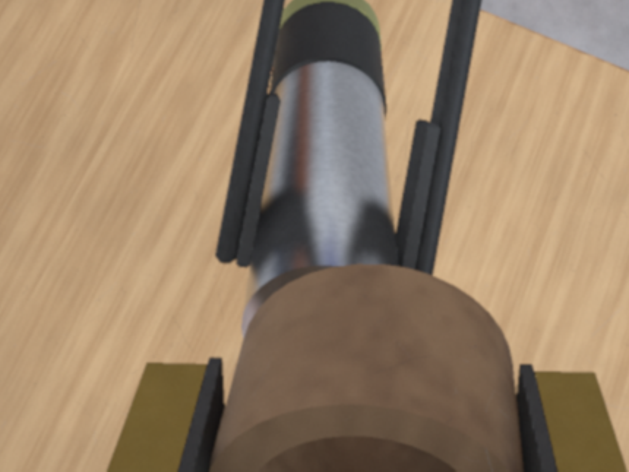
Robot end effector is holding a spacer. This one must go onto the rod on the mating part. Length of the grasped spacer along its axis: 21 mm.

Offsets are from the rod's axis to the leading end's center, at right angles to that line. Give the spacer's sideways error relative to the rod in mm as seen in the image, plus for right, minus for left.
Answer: +7 mm
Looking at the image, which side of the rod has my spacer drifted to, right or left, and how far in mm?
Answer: Right, 7 mm
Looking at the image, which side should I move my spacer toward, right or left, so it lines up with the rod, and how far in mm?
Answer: Left, 7 mm
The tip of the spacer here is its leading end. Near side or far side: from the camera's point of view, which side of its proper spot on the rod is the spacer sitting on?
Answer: Near side
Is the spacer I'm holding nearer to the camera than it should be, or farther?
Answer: It's nearer than it should be.
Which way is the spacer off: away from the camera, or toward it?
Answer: toward
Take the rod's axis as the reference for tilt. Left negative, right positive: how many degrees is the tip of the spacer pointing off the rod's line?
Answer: 6°
